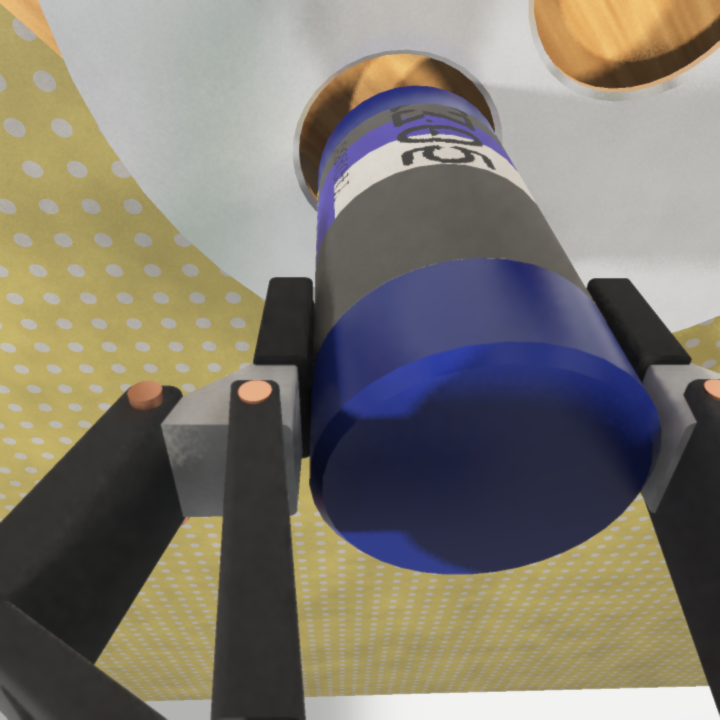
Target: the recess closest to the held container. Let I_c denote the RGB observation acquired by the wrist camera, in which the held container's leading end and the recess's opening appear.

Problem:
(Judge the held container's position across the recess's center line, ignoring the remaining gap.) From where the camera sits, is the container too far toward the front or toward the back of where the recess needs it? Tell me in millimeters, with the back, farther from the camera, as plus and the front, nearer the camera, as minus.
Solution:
+1.7 mm

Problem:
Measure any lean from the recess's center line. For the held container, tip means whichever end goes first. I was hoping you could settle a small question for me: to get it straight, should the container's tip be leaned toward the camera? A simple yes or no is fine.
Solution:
Yes
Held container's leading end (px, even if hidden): (409,179)
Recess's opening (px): (397,158)
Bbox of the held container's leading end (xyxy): [325, 91, 493, 252]
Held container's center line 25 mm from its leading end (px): (419,220)
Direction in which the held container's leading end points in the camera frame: [-0.04, -0.64, 0.76]
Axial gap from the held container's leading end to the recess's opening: 9.4 mm
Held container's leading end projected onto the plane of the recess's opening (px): (406,162)
